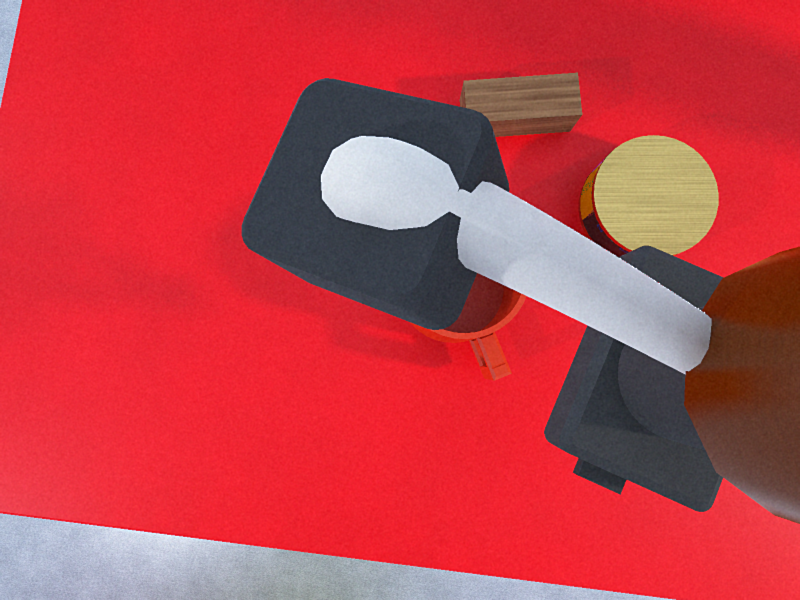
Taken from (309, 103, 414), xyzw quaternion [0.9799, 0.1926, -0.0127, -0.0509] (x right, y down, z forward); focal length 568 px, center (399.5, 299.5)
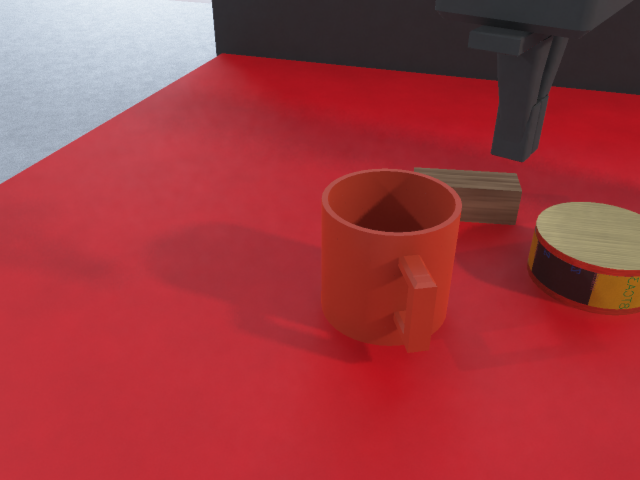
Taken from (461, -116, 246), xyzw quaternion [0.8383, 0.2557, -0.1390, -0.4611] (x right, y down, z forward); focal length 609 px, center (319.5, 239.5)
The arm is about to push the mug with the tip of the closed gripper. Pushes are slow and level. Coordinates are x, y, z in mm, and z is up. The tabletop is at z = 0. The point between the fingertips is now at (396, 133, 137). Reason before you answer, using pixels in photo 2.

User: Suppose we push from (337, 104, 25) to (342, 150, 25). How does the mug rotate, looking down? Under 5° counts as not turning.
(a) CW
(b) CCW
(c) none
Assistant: Center of mass: (389, 268)
Path: (353, 334) to (401, 294)
Looking along the push, its line passes 16 mm right of the center of mass.
Pushing on the right turns it counterclockwise.
Answer: b
